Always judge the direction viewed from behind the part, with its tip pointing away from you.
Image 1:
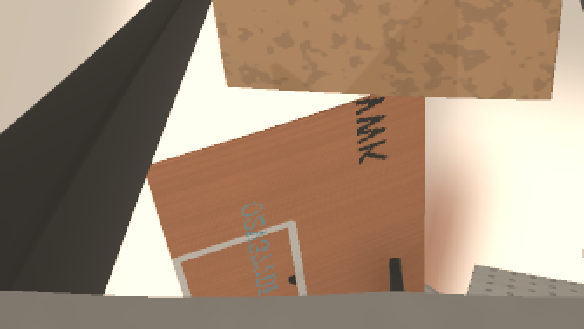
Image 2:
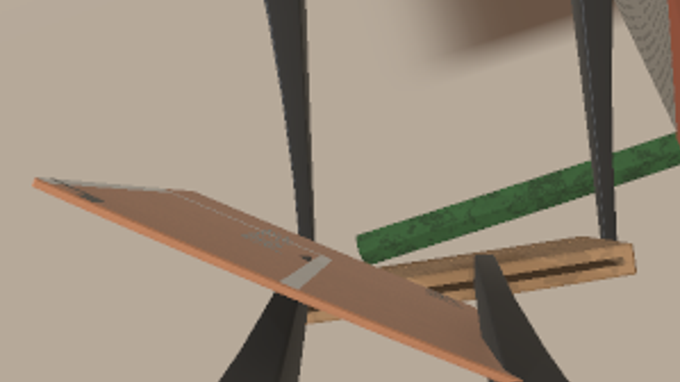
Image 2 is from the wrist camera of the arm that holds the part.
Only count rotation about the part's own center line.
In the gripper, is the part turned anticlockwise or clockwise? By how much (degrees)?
23 degrees clockwise
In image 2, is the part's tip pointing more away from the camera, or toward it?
Away
